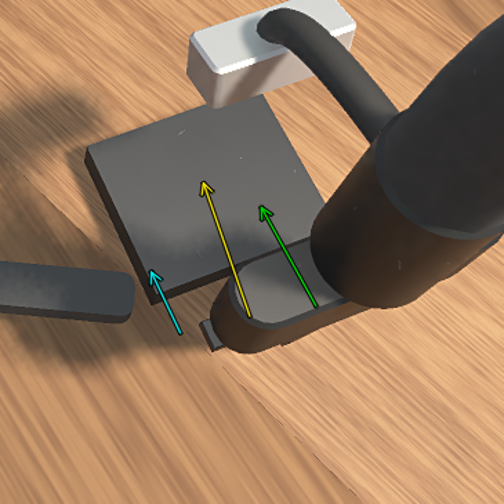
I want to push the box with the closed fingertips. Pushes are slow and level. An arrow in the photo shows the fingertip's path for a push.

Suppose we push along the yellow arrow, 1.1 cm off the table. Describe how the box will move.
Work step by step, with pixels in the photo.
The push goes from (249, 316) to (203, 182).
In the photo, it goes mostly up.
The center of mass is at (206, 192).
The push's line passes through the center of mass.
Pushing up, through the center of mass, slides it with almost no turn.
Answer: It slides along with almost no turn.
